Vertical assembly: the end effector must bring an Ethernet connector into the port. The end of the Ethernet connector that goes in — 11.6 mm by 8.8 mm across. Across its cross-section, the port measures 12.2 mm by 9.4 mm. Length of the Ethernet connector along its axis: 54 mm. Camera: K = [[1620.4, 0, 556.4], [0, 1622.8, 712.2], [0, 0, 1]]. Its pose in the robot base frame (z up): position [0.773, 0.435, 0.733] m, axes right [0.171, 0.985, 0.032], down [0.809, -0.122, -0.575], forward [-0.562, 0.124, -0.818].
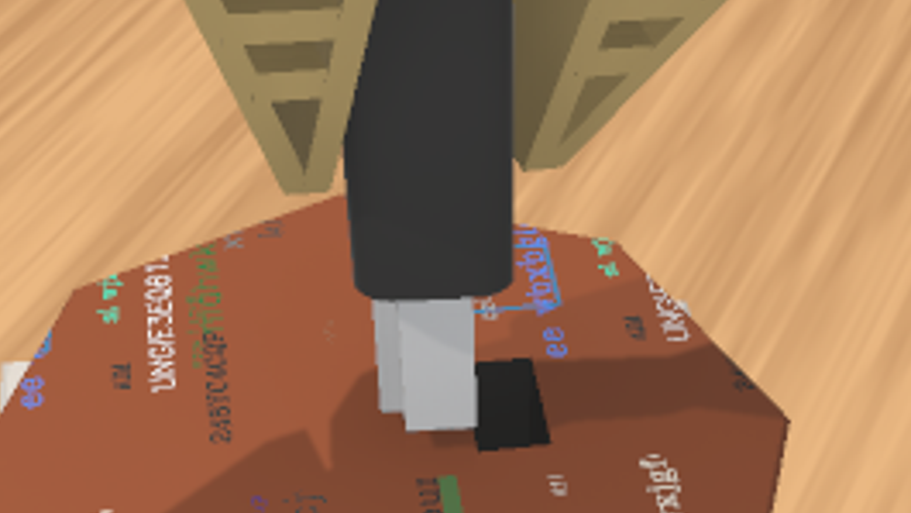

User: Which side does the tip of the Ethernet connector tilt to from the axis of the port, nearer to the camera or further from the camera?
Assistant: nearer
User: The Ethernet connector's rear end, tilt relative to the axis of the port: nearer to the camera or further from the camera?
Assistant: further
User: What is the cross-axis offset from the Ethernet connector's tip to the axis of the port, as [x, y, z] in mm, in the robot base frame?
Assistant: [0.3, 6.5, 0.0]
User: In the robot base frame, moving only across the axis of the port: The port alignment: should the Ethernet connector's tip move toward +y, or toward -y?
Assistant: +y
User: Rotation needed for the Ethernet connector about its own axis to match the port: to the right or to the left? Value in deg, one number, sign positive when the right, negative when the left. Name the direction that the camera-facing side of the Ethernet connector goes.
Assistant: 3
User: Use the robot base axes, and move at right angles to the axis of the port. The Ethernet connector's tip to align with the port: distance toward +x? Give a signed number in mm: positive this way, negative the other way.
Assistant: 0.3
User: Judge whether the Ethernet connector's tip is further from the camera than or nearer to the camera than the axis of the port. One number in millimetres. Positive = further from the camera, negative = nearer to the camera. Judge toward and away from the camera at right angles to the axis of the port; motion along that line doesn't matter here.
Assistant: -0.5
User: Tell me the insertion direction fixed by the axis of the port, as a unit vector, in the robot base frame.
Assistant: [0.00, 0.00, -1.00]
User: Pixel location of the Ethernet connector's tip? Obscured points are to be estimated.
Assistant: (437, 395)
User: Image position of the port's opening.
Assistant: (505, 403)
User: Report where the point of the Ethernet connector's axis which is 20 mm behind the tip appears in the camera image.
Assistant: (428, 202)
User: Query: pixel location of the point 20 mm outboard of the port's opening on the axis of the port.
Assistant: (506, 235)
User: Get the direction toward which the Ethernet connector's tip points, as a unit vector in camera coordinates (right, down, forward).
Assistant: [-0.01, 0.70, 0.71]
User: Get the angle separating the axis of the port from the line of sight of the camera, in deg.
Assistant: 46 deg
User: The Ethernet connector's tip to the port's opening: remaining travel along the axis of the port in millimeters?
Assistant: 1.6 mm
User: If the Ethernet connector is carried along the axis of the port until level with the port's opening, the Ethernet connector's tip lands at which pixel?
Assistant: (437, 407)
